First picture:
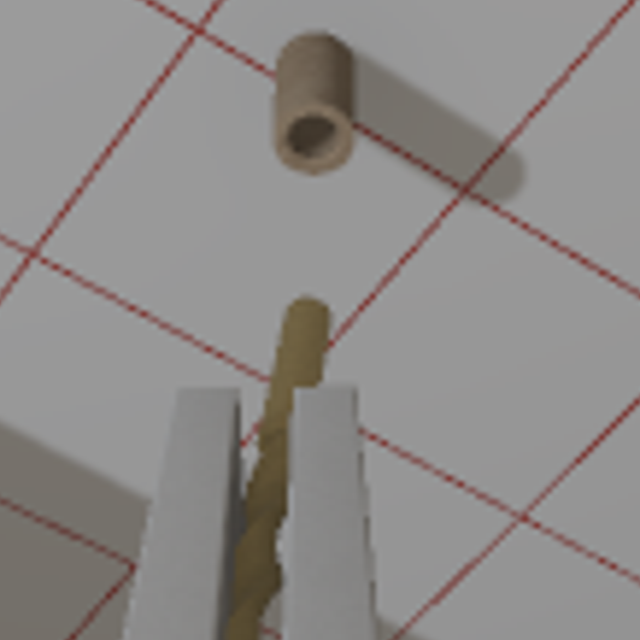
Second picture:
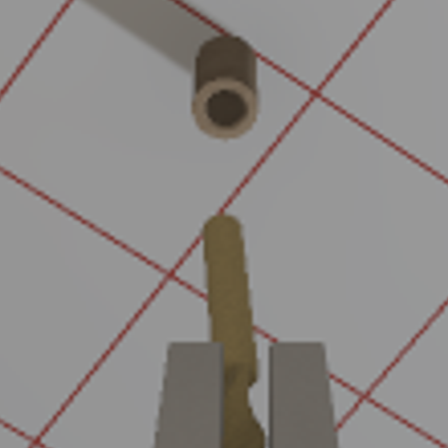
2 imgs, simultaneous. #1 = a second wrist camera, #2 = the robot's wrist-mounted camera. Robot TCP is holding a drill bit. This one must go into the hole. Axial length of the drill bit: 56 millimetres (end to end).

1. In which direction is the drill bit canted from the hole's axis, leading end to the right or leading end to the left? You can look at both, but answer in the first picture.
right

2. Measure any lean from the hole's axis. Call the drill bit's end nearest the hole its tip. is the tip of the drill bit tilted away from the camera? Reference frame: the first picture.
yes

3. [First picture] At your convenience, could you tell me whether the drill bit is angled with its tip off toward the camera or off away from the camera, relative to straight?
Away
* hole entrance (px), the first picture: [313, 139]
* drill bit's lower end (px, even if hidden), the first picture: [308, 315]
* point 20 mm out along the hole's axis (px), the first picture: [311, 239]
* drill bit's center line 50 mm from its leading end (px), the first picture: [250, 608]
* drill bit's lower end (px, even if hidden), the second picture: [222, 227]
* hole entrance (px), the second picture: [225, 109]
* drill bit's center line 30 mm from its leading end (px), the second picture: [239, 410]
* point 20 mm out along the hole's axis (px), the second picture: [223, 175]
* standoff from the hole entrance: 33.6 mm
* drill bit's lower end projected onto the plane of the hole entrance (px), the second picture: [225, 109]
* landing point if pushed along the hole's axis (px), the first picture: [313, 140]
